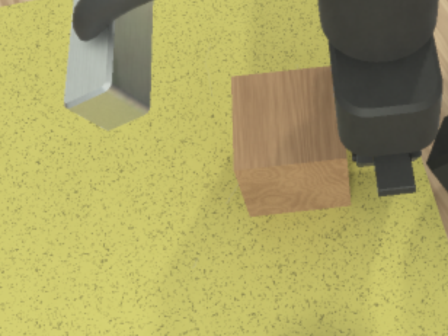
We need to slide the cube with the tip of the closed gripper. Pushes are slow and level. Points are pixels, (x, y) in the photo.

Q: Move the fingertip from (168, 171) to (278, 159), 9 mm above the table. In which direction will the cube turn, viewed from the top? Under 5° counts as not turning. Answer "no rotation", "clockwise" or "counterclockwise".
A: no rotation
